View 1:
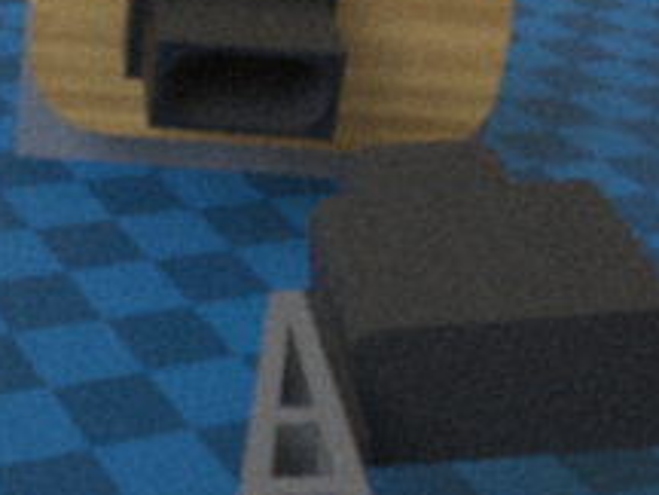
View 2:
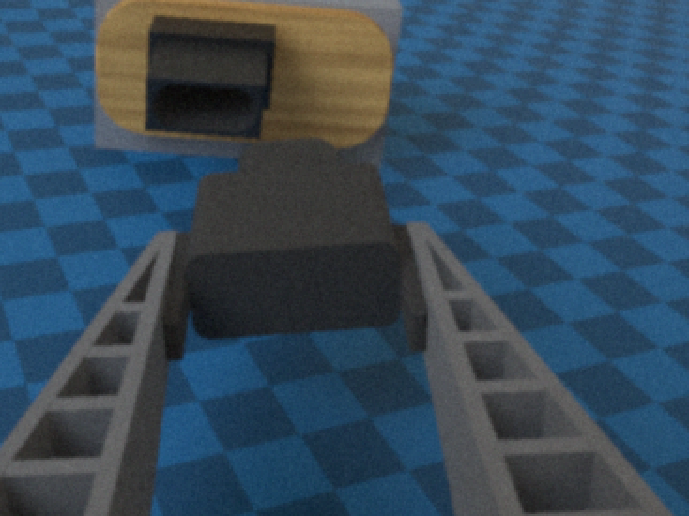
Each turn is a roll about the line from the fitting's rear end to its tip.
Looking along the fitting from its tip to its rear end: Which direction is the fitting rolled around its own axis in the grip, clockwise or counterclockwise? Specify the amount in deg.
2° clockwise
